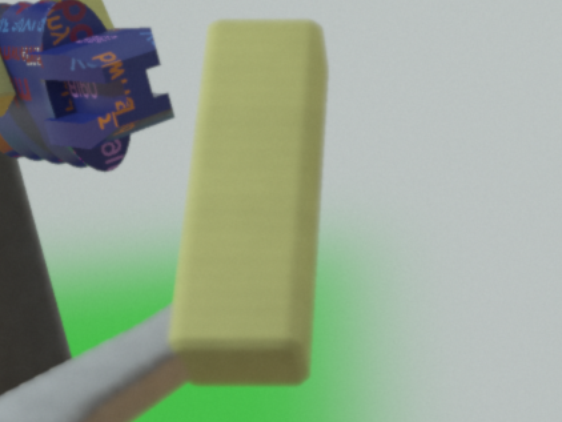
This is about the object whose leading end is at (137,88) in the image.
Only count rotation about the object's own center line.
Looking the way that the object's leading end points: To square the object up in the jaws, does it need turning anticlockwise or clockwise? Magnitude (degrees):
anticlockwise, 10.0°
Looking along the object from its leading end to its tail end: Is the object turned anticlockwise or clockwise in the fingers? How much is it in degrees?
anticlockwise, 10.0°
